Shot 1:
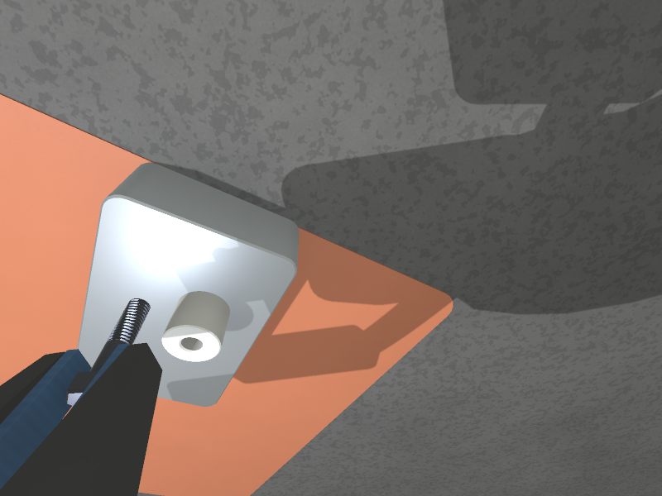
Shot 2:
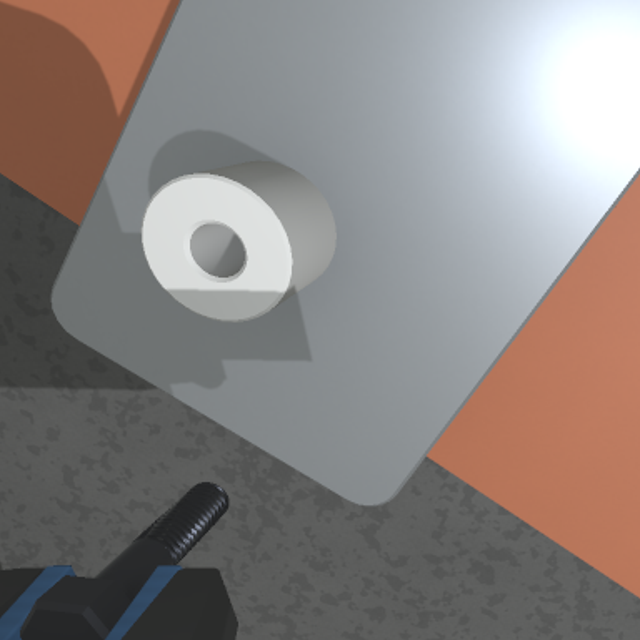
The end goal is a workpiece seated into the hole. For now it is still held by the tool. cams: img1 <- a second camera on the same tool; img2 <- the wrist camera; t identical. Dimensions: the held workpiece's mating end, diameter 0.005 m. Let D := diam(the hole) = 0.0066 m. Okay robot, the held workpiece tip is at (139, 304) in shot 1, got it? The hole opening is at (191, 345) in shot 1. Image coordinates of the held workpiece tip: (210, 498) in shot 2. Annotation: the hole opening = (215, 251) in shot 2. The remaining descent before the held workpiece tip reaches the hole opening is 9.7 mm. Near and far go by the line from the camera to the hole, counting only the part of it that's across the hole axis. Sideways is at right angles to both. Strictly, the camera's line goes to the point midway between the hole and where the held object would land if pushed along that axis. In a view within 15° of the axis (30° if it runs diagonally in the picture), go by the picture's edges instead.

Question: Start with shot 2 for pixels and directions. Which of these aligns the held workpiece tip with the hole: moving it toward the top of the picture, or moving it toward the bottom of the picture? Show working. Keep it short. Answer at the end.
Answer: Leading end at (210, 498), hole at (215, 251)
Gap along the axis ≈ 9.7 mm
Pushed straight in, it lands at (248, 458)
Its miss has a component of 185.9 px toward the bottom of the picture
Scale that way ≈ 8.32 px/mm
Offset = 185.9 / 8.32 = 22.3 mm
Answer: Up

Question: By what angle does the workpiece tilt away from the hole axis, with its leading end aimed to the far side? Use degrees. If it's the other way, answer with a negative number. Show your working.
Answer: If it were straight, the workpiece would be seen about 44° from end-on
It's seen about 42° from end-on
Its tail end leans 44 - 42 = 2° to the near side, so its leading end points to the far side
Answer: 2

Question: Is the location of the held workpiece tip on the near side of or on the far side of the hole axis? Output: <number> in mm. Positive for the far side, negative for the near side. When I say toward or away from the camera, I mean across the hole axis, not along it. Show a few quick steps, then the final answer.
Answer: Shot 2: leading end at (210, 498), hole at (215, 251)
Shot 1: leading end at (139, 304), hole at (191, 345)
Let g be the gap along the axis, d the offset away from shot 2's camera, and s the offset downward in shot 2
s ≈ 22.3 mm
In shot 2 it looks 15.0 mm out along the axis: 0.53 g + 0.82 d - 0.19 s = 15.0
In shot 1 it looks -6.3 mm out along the axis: 0.81 g - 0.54 d - 0.22 s = -6.3
Solving: g = 9.7 mm, d = 17.2 mm
Answer: 17.2

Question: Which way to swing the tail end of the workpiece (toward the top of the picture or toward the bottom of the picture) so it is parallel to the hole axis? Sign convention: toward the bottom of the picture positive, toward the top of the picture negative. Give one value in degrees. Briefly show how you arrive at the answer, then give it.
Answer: Leading end at (210, 498)
20 mm back along its center line: (95, 611)
If it were straight, that would be at (96, 618)
The difference has a component of 6.3 px toward the top of the picture
At about 10.88 px/mm, that's 6.3 / 10.88 = 0.6 mm
Its tail end leans asin(0.6 / 20) = 2° that way, so its leading end points toward the bottom of the picture
Answer: 2
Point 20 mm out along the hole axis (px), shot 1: (170, 407)
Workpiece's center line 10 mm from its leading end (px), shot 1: (121, 339)
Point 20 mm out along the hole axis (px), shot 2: (99, 301)
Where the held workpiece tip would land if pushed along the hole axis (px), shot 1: (155, 278)
